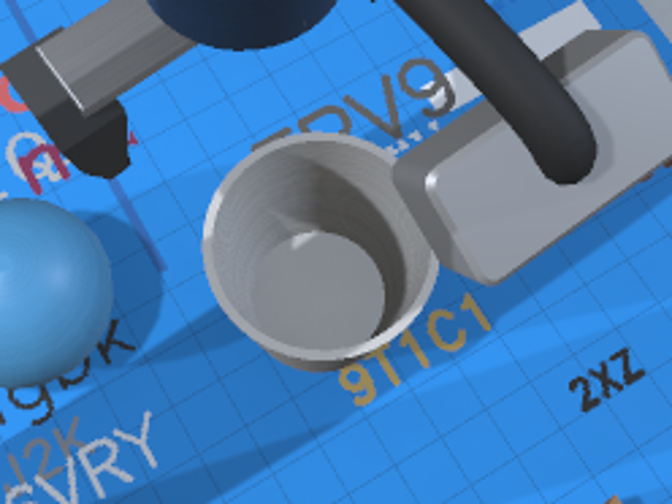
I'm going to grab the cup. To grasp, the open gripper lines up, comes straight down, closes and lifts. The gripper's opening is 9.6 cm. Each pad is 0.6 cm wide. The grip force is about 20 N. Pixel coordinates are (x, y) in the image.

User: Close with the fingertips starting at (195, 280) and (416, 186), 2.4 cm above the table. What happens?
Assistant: It's held firmly, and lifts cleanly.
